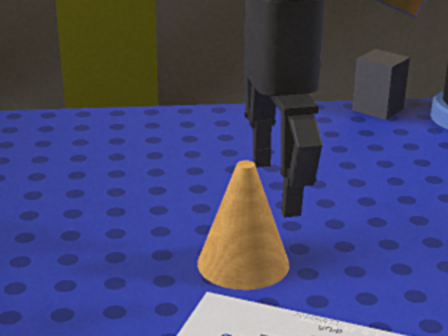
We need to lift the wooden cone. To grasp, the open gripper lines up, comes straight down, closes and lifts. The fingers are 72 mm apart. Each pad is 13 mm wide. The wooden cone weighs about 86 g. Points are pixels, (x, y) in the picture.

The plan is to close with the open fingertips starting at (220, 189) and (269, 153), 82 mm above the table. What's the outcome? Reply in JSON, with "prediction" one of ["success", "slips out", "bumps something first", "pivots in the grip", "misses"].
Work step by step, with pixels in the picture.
Way in: clear.
The fingers overlap it by 4 mm from their tips.
Width at the pads: 15 mm
Once gripped, the pads press on it about 20° from head-on.
Weight: about 86 g
Center of mass: (244, 235), 1 mm horizontally from the middle of where it's gripped
The pads can hold that.
Answer: {"prediction": "success"}
